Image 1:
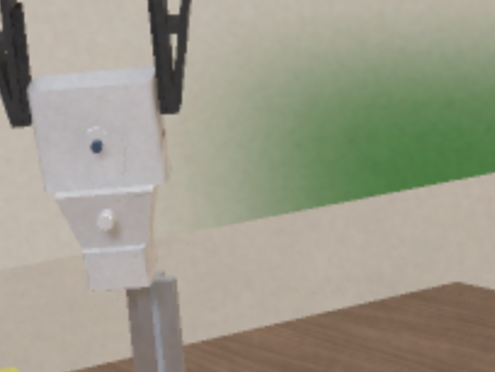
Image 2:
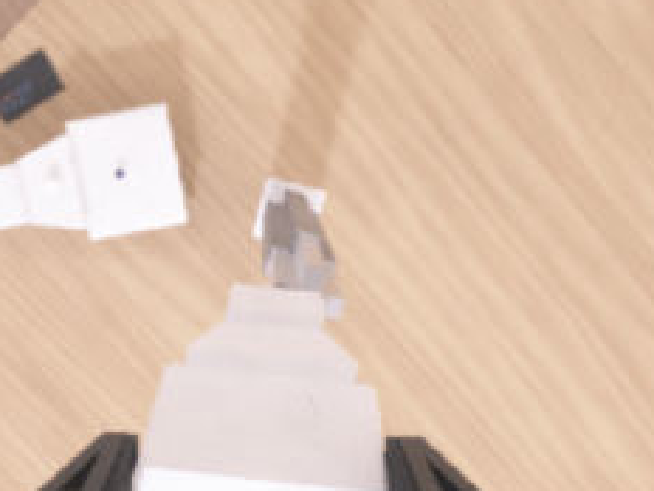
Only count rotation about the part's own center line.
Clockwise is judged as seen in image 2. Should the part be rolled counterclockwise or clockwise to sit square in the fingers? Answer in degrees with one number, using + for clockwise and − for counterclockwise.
-5
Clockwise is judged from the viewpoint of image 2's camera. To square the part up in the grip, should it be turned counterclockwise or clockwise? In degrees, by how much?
5° counterclockwise
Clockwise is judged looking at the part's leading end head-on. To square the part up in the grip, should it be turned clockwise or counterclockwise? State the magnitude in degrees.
5° clockwise
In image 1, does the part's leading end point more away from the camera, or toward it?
away
